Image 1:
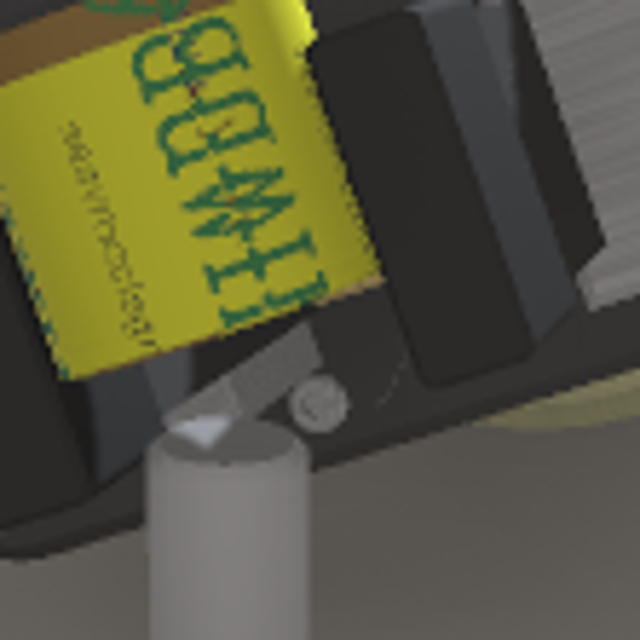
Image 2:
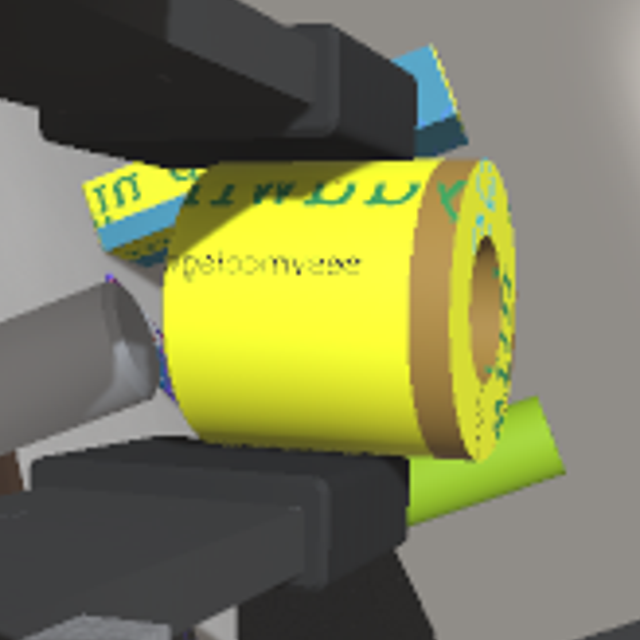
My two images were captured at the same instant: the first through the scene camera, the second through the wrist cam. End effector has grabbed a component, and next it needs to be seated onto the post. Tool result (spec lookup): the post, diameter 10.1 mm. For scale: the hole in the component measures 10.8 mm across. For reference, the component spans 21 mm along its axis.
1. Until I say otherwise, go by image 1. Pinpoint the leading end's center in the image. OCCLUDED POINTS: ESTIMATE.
[228, 321]

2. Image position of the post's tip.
[227, 440]

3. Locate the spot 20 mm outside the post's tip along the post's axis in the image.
[222, 130]

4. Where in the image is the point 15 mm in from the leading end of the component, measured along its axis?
[147, 92]

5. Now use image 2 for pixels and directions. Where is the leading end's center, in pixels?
[221, 303]

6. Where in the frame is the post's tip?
[138, 336]

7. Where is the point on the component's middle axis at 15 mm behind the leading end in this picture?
[406, 307]

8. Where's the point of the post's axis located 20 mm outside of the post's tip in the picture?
[372, 248]

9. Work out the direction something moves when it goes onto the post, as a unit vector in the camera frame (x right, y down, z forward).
[-0.92, 0.35, 0.15]

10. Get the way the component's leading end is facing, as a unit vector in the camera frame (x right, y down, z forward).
[-0.93, -0.01, 0.36]

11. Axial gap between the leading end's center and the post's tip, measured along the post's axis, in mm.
7.5 mm

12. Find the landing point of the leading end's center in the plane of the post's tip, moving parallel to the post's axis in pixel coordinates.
[134, 336]

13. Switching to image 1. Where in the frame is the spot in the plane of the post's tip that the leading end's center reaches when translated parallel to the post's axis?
[230, 435]

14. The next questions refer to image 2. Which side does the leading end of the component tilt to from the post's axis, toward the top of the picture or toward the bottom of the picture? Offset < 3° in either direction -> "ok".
up

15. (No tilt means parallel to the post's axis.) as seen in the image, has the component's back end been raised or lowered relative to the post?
it's been lowered.

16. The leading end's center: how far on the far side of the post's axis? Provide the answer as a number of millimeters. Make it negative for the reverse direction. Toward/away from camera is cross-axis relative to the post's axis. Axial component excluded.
-1.0

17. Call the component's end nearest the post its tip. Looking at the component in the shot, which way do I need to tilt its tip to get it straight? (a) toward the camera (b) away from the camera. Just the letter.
a

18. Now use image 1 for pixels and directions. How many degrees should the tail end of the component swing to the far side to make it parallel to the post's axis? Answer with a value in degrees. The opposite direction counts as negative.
-15

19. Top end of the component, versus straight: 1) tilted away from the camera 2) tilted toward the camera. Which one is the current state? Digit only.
1
